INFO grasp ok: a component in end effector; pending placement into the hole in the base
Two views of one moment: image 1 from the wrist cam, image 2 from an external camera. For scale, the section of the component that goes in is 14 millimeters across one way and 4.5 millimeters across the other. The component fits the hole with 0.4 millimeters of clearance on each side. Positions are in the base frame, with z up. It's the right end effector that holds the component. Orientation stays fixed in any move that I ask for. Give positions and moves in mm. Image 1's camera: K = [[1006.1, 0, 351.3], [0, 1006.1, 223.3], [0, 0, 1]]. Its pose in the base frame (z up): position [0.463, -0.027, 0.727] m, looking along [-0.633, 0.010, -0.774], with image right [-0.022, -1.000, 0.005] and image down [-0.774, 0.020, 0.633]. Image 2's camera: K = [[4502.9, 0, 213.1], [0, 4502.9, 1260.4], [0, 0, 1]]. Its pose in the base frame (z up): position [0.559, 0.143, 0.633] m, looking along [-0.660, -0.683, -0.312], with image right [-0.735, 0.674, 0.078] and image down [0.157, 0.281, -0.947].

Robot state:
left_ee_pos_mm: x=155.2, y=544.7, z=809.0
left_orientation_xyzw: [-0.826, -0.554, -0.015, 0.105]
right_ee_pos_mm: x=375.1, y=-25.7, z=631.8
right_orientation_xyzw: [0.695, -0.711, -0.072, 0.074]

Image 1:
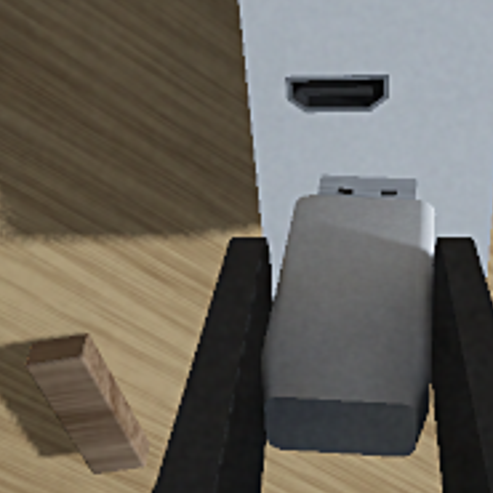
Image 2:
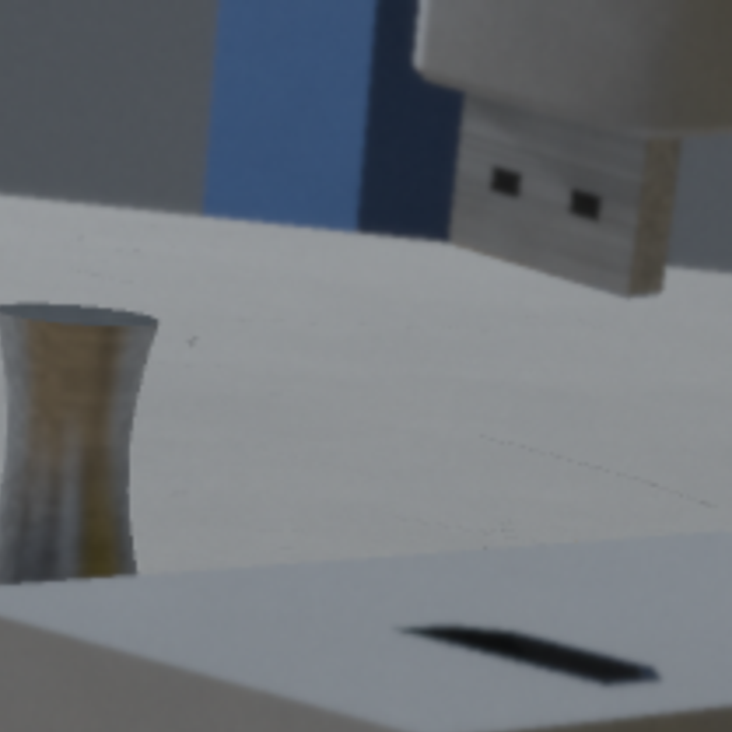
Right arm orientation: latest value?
[0.695, -0.711, -0.072, 0.074]

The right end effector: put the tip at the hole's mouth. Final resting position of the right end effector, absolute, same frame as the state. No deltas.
x=379.0, y=-21.1, z=611.6

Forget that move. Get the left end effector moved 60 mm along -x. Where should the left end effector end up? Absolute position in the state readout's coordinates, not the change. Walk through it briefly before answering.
Now at x=155.2, y=544.7, z=809.0
Move by x=-60.0, y=0.0, z=0.0
x: 155.2 - 60.0 = 95.2
y: 544.7 + 0.0 = 544.7
z: 809.0 + 0.0 = 809.0
Answer: x=95.2, y=544.7, z=809.0
